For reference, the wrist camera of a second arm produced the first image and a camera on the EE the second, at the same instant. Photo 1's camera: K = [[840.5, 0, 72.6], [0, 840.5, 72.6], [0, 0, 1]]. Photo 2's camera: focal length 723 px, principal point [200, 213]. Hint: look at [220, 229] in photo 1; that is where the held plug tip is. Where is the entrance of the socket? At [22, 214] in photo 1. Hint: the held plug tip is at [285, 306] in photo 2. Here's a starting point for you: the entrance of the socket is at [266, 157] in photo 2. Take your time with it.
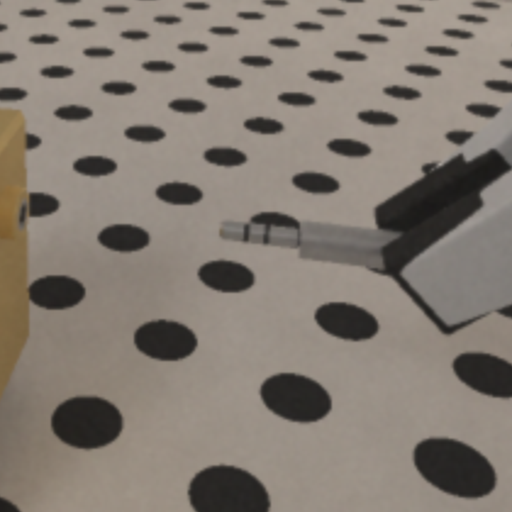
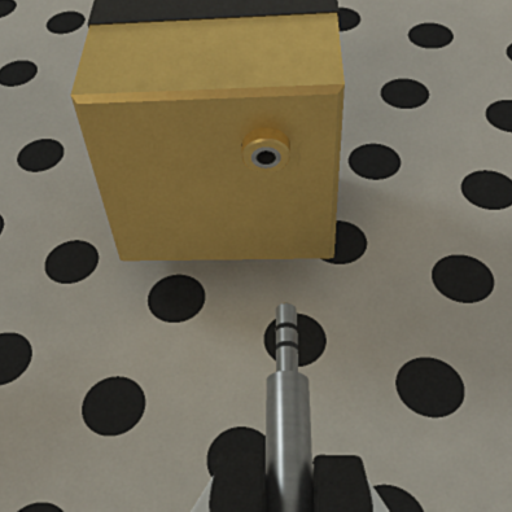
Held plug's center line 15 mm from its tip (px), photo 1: [305, 239]
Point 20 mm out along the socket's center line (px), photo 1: [128, 227]
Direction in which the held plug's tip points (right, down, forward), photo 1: [-0.97, -0.08, 0.22]
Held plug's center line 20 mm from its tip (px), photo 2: [288, 416]
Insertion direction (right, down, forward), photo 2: [0.06, -0.75, 0.65]
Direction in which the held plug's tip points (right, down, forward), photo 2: [0.06, -0.75, 0.65]
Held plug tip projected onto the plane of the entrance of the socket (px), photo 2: [282, 157]
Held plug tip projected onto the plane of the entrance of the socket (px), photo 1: [28, 205]
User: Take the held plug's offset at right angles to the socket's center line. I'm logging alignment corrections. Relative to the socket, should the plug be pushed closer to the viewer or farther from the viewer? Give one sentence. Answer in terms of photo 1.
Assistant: It should be pushed closer to the viewer.
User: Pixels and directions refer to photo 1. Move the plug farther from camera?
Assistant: No
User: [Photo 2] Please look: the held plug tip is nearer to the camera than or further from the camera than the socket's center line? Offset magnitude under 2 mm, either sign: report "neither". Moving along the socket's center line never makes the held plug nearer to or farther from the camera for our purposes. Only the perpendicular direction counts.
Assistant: neither
